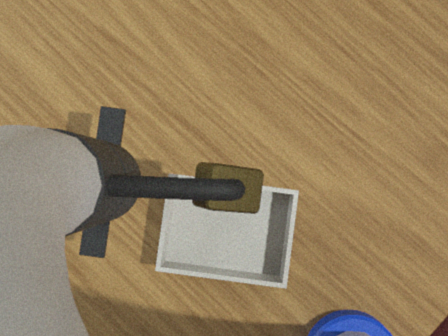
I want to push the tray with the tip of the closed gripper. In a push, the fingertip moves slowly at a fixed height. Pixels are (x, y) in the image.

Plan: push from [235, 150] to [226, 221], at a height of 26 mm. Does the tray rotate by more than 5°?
No
